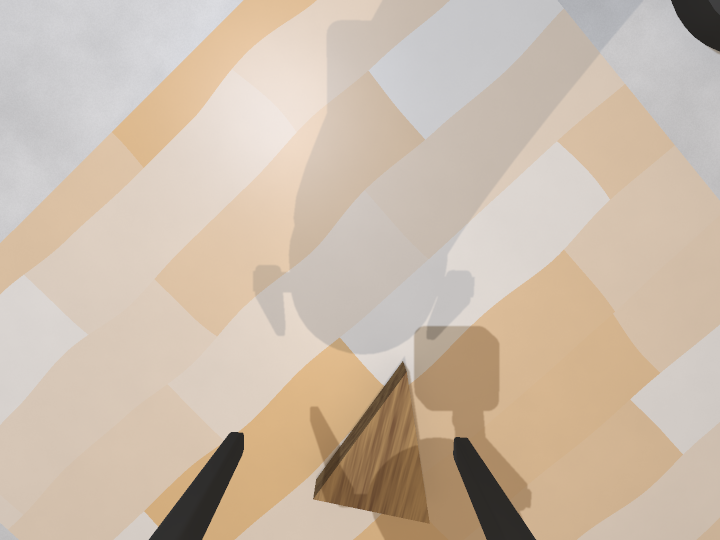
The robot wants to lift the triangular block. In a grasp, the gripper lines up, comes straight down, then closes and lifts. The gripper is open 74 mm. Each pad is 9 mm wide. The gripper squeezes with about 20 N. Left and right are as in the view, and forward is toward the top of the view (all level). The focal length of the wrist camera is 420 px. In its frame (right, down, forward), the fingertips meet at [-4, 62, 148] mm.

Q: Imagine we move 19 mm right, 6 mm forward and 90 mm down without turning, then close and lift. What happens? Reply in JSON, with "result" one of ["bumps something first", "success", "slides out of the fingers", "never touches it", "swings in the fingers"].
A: {"result": "never touches it"}
